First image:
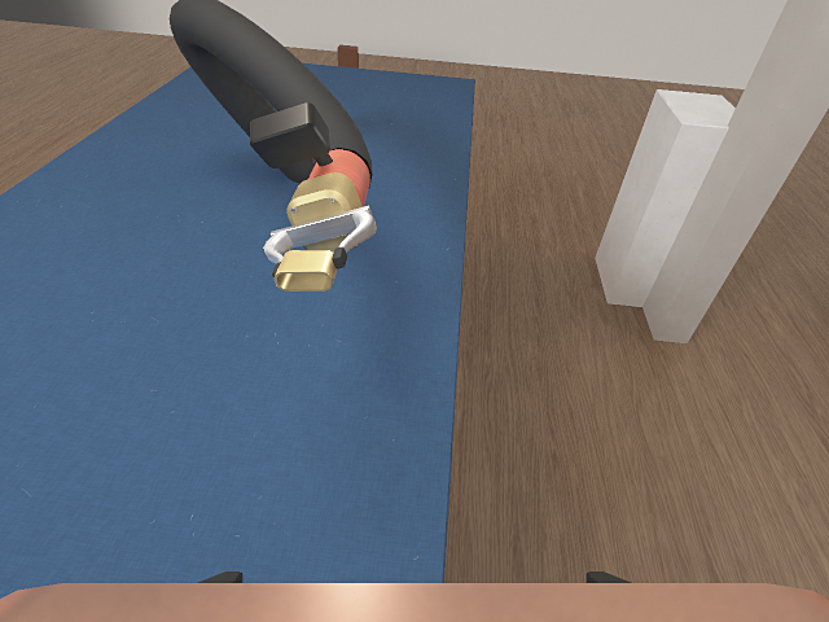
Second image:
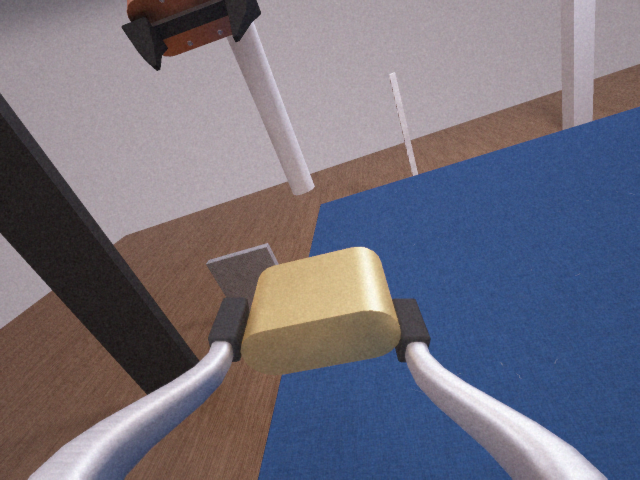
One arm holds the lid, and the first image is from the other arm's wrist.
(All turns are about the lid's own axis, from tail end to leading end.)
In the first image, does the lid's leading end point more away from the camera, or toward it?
toward

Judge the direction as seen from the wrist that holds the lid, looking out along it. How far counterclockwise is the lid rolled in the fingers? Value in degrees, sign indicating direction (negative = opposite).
16

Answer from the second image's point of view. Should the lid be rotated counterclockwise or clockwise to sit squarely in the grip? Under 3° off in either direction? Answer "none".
clockwise
